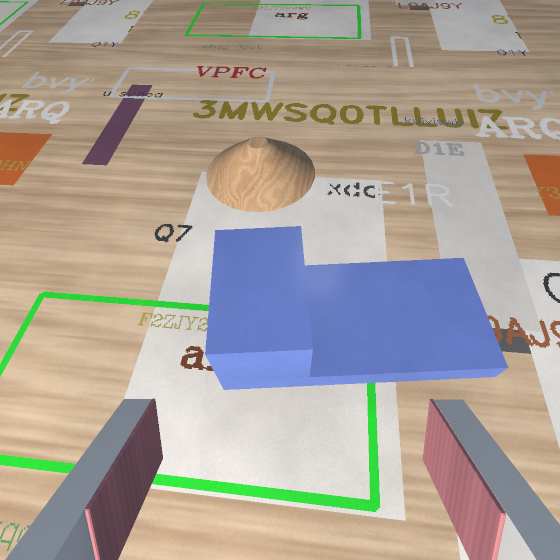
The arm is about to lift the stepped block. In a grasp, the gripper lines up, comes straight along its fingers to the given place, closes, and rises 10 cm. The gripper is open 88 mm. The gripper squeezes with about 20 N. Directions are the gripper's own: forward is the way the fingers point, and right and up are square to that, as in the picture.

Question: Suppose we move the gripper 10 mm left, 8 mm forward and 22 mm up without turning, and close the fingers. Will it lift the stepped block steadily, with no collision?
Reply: No
